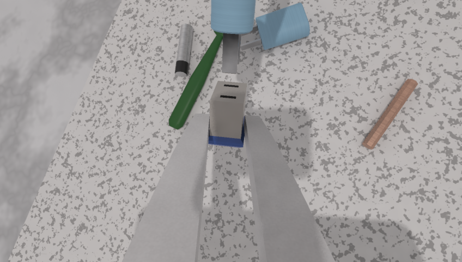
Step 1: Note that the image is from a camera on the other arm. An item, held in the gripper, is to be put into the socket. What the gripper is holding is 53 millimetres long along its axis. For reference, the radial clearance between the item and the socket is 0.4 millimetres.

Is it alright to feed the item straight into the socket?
Yes. It's lined up and straight, so push it straight in.
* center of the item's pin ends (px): (230, 68)
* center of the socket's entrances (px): (229, 91)
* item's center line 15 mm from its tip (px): (232, 33)
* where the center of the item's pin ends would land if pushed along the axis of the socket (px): (229, 91)
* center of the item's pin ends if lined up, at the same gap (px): (230, 68)
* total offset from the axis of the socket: 0.0 mm
